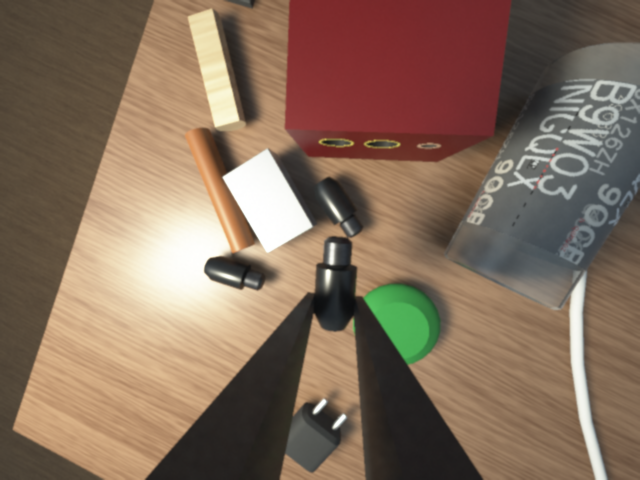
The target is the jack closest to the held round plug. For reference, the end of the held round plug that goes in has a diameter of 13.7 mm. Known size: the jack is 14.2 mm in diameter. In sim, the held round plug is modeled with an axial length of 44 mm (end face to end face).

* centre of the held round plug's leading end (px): (338, 237)
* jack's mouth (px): (336, 142)
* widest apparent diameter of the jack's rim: 31 px
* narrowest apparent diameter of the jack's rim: 7 px
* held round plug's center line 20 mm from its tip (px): (335, 278)
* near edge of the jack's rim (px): (336, 139)
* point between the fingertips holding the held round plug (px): (334, 303)
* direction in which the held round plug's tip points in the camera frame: [0.06, -0.99, -0.13]
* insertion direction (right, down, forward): [0.06, -0.99, -0.13]
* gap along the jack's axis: 43.6 mm
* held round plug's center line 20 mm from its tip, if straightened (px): (335, 278)
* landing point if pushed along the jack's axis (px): (344, 143)
